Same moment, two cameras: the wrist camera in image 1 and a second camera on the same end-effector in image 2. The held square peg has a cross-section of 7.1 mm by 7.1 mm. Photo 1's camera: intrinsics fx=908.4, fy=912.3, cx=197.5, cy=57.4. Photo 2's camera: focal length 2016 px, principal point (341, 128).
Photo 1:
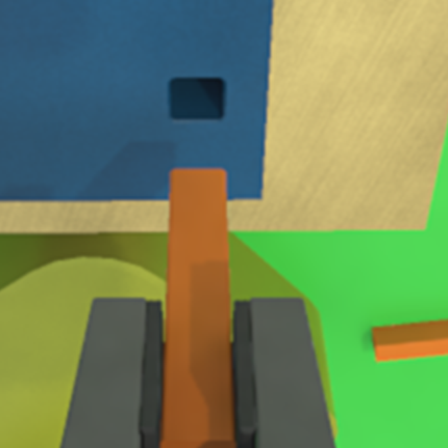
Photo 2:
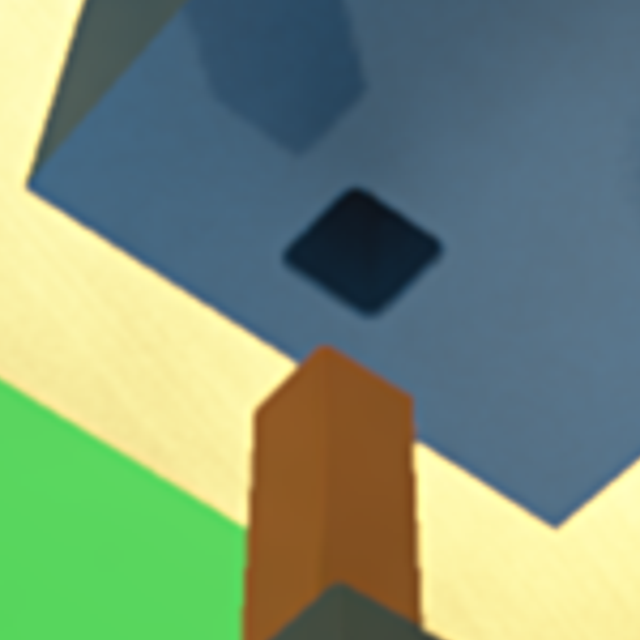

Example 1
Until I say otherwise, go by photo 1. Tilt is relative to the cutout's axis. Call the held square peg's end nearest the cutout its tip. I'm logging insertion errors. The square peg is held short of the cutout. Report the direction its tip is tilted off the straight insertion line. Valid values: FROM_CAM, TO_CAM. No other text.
FROM_CAM
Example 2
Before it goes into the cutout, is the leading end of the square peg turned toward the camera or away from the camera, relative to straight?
away
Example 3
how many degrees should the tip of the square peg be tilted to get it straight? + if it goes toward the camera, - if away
+3°
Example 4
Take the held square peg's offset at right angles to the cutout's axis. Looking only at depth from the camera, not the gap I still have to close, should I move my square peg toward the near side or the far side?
Toward the near side.
